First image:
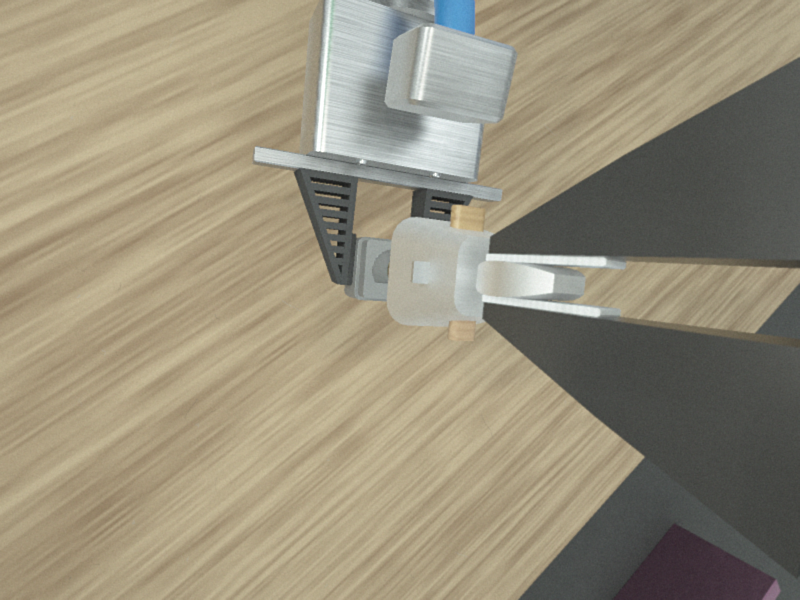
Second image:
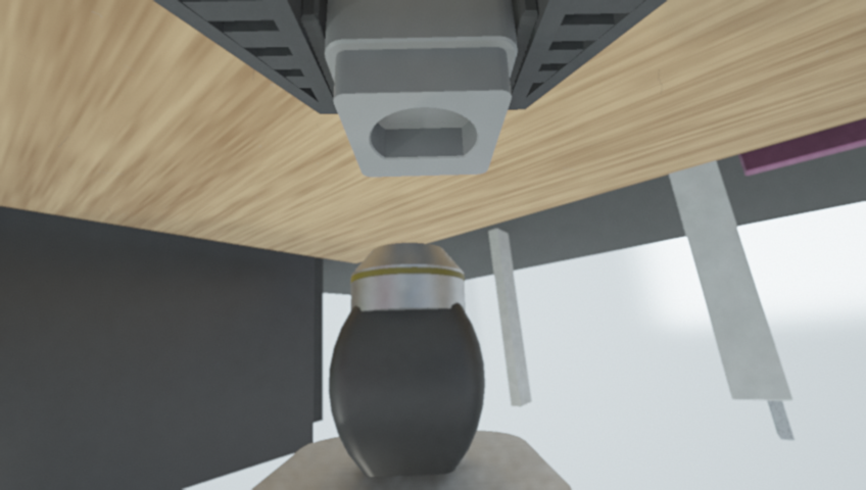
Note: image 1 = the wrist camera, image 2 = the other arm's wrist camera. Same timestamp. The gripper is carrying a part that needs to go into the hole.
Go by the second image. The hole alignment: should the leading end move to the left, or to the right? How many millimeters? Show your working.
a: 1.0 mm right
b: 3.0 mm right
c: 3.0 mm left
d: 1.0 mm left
Leading end at (407, 252), hole at (424, 142)
Gap along the axis ≈ 19.1 mm
Pushed straight in, it lands at (406, 141)
Its miss has a component of 17.8 px to the left
Scale that way ≈ 5.96 px/mm
Offset = 17.8 / 5.96 = 3.0 mm
So: b

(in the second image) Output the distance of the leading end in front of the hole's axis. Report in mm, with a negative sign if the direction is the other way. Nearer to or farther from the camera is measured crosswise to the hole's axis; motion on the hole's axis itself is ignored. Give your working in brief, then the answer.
The second image: leading end at (407, 252), hole at (424, 142)
The first image: leading end at (403, 271), hole at (392, 270)
Let g be the gap along the axis, d the offset away from the second image's camera, and s the offset to the right in the second image
s ≈ -3.0 mm
In the second image it looks 16.1 mm out along the axis: 0.85 g + 0.52 d + 0.01 s = 16.1
In the first image it looks -0.3 mm across the axis (down is positive): 1.0 d + 0.03 s = -0.3
Solving: g = 19.1 mm, d = -0.2 mm
So: 0.2
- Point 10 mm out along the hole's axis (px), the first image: (401, 271)
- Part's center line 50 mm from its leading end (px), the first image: (473, 276)
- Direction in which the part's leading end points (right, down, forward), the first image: [-0.37, -0.09, 0.92]
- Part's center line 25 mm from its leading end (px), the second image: (410, 432)
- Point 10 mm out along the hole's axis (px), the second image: (425, 197)
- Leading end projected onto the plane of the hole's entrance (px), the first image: (385, 269)

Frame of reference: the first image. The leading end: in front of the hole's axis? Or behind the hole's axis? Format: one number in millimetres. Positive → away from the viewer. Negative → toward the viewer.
-3.0

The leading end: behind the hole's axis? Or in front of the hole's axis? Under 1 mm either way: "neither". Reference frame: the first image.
In front
